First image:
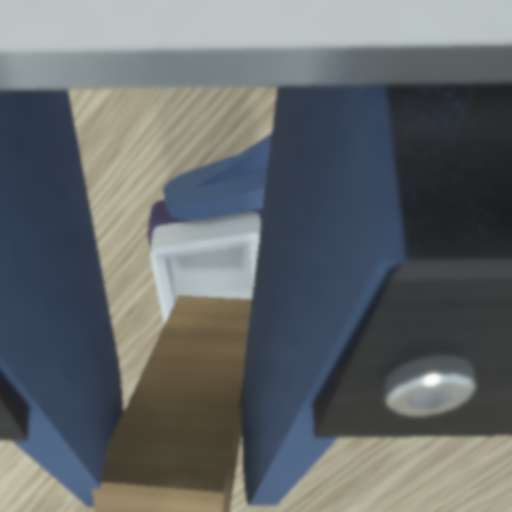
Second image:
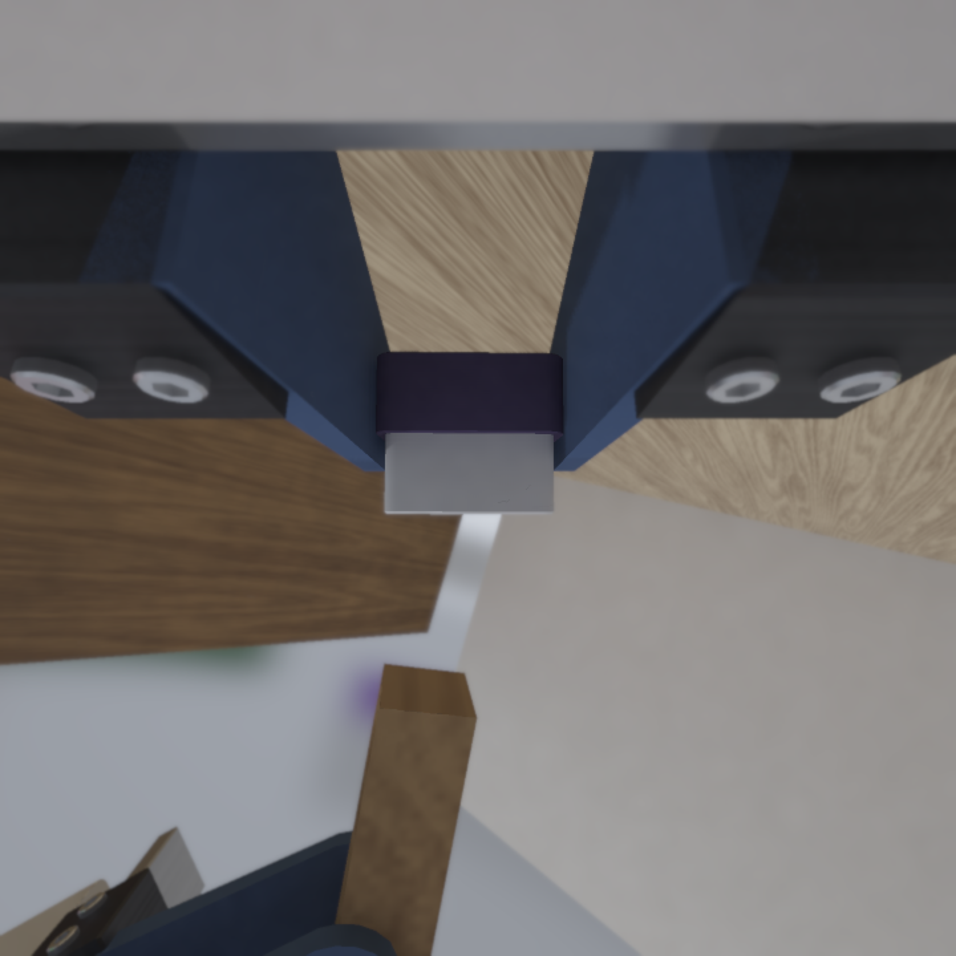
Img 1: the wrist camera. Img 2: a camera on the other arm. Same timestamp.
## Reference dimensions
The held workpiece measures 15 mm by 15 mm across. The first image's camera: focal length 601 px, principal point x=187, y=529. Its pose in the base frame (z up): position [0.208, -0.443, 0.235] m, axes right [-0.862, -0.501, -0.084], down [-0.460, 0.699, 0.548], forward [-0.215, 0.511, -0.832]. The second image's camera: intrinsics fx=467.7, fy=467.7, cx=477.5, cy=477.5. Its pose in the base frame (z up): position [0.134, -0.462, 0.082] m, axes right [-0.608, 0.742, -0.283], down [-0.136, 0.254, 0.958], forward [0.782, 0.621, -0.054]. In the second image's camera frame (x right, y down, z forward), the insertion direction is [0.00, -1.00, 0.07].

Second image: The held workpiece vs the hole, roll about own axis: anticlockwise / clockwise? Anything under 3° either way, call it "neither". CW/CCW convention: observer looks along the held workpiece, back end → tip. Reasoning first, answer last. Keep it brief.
Across its tip, its midline runs from x=381, y=683 to x=470, y=693
Matched to the hole, that would run from x=382, y=680 to x=471, y=696
So it's rolled about 9° clockwise
So: clockwise
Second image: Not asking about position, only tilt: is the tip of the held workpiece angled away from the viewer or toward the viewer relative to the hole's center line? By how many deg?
toward, 6°
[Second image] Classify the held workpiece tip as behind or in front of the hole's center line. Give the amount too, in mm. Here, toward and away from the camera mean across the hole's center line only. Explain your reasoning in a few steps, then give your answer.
The second image: tip at x=426, y=688, hole at x=469, y=513
The first image: tip at x=215, y=335, hole at x=211, y=295
Let g be the gap along the axis, d the offset away from the second image's camera, and s the offset to the right in the second image
s ≈ -7.0 mm
In the second image it looks 29.1 mm out along the axis: 1.0 g - 0.01 d = 29.1
In the first image it looks 0.7 mm across the axis (right is positive): -1.0 d + 0.08 s = 0.7
Solving: g = 29.1 mm, d = -1.3 mm
So: in front, 1.3 mm
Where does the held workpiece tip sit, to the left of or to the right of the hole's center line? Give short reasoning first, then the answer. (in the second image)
Tip at x=426, y=688, hole at x=469, y=513
Gap along the axis ≈ 29.1 mm
Pushed straight in, it lands at x=428, y=513
Its miss has a component of 40.7 px to the left
Scale that way ≈ 5.79 px/mm
Offset = 40.7 / 5.79 = 7.0 mm
So: left
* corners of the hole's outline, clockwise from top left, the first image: x=164, y=261, x=249, y=248, x=255, y=326, x=178, y=336
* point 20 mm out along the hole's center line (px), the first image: x=212, y=341
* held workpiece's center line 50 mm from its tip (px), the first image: x=175, y=477
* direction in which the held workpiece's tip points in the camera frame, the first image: [0.14, -0.63, 0.76]
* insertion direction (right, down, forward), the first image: [0.02, -0.76, 0.65]
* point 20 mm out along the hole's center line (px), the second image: x=468, y=630
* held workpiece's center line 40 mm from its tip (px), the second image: x=383, y=918
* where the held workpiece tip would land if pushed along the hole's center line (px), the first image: x=214, y=266
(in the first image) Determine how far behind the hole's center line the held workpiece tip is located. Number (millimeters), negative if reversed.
-7.1
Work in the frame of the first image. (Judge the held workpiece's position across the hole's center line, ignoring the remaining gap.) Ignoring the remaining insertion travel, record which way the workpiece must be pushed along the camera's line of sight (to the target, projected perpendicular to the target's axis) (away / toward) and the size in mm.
Away, 7.1 mm
